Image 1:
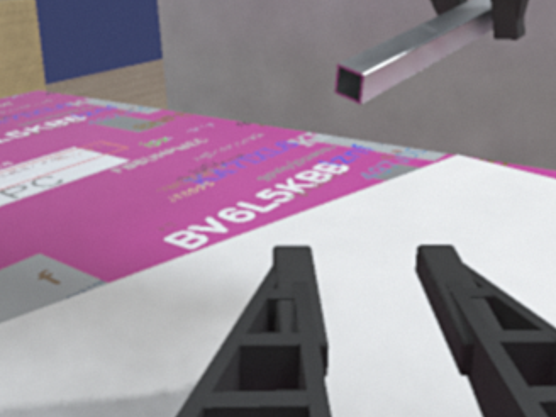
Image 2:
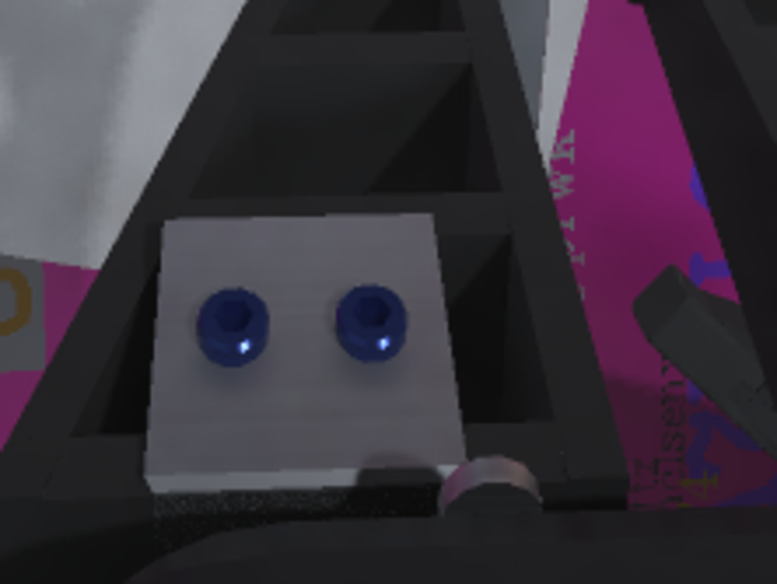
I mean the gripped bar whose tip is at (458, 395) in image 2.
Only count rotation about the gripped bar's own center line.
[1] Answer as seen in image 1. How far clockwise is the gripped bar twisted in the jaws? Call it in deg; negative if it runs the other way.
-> 16

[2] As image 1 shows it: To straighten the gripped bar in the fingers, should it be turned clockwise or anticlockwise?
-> anticlockwise

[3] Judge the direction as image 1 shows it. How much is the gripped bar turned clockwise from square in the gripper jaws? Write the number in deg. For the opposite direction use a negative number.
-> 16
